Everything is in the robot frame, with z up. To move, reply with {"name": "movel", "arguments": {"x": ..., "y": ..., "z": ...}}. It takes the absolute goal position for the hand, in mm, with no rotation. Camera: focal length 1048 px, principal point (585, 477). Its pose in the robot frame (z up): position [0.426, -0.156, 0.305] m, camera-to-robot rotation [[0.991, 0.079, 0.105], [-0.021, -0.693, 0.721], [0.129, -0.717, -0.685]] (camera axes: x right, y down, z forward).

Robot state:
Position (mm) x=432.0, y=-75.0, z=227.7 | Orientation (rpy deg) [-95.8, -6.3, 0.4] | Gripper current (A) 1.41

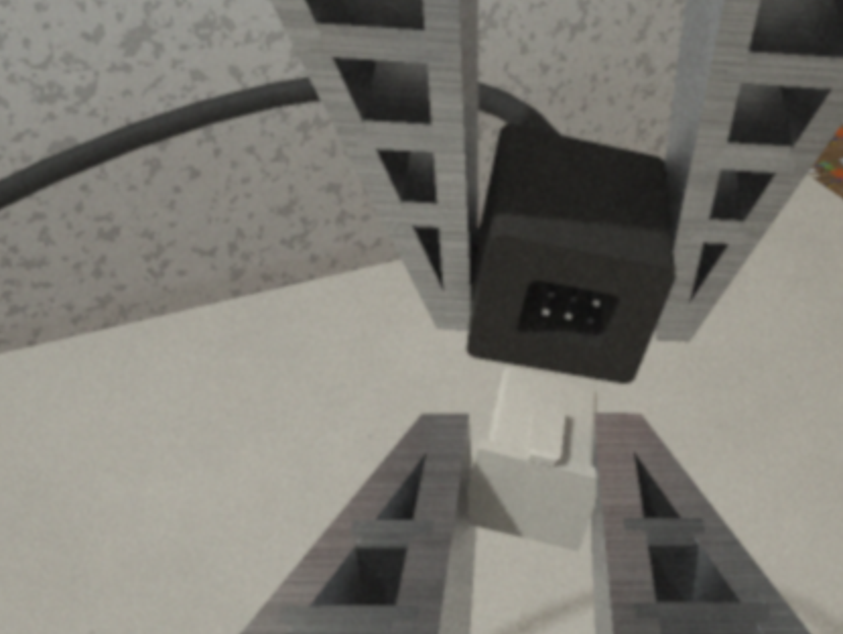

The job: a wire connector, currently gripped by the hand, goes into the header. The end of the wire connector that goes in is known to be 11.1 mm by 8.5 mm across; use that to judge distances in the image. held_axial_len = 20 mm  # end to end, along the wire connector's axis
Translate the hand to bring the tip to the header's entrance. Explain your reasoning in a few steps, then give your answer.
Now at x=432.0, y=-75.0, z=227.7
Move by x=2.9, y=18.7, z=0.3
x: 432.0 + 2.9 = 434.9
y: -75.0 + 18.7 = -56.3
z: 227.7 + 0.3 = 228.0
Answer: {"name": "movel", "arguments": {"x": 434.9, "y": -56.3, "z": 228.0}}
